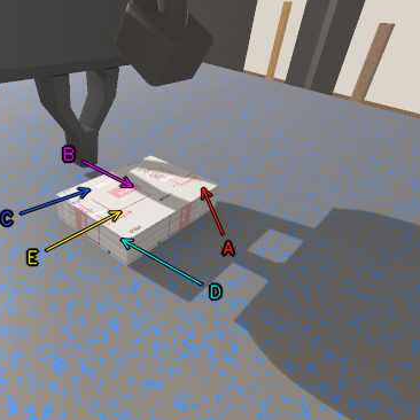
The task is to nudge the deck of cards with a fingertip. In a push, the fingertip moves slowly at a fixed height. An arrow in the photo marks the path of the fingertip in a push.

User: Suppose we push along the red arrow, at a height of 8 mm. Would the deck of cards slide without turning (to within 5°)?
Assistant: No.

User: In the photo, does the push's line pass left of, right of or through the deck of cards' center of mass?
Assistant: Right of it

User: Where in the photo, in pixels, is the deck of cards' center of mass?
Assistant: [141, 200]

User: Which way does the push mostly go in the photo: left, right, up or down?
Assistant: up

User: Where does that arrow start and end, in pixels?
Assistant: From [222, 233] to [203, 188]
